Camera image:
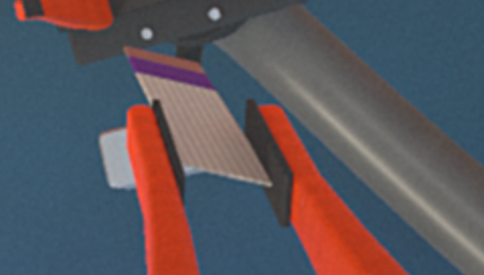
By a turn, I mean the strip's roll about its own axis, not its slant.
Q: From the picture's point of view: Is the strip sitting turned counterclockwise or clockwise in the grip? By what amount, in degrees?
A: clockwise, 15°
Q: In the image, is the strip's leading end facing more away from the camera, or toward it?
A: away
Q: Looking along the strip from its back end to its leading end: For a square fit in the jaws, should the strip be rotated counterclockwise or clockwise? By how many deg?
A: counterclockwise, 15°
